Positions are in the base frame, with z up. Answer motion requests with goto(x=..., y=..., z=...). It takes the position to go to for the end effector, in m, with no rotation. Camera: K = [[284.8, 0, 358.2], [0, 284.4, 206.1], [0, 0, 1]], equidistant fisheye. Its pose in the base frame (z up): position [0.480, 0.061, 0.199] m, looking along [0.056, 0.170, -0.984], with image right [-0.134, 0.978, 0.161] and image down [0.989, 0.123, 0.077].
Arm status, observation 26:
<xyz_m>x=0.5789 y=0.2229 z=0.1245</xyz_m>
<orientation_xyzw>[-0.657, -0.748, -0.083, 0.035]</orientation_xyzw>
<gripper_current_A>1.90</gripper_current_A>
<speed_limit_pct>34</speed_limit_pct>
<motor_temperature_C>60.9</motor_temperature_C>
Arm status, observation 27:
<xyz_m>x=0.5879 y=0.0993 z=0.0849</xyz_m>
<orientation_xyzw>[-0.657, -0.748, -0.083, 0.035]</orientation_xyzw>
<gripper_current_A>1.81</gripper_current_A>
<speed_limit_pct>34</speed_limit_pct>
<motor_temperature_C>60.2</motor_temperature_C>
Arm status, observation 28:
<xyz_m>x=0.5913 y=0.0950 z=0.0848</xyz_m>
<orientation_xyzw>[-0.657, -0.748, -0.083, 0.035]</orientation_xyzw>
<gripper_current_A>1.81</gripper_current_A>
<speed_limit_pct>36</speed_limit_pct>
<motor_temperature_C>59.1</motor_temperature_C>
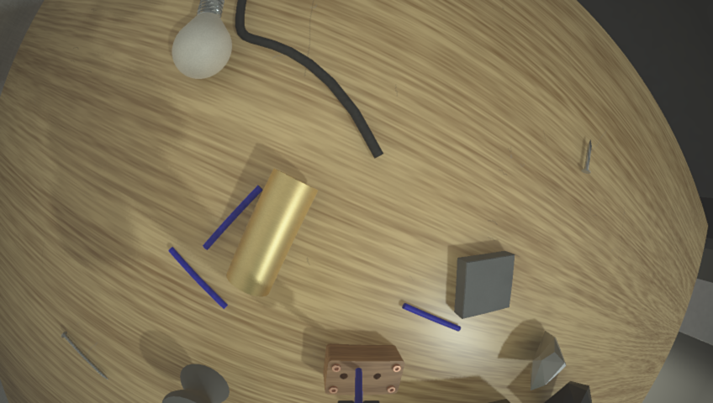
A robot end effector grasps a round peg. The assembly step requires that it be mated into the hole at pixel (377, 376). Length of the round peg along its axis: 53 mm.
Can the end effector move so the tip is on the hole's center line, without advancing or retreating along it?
goto(x=0.5978, y=0.1089, z=0.0848)
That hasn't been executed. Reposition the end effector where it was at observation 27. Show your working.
Now at x=0.5913 y=0.0950 z=0.0848
Move by x=-0.0034 y=0.0043 z=0.0001
x: 0.5913 - 0.0034 = 0.5879
y: 0.0950 + 0.0043 = 0.0993
z: 0.0848 + 0.0001 = 0.0849
Answer: goto(x=0.5879, y=0.0993, z=0.0849)
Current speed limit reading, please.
36%
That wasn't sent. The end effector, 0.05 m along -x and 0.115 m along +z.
goto(x=0.5413, y=0.0950, z=0.1998)
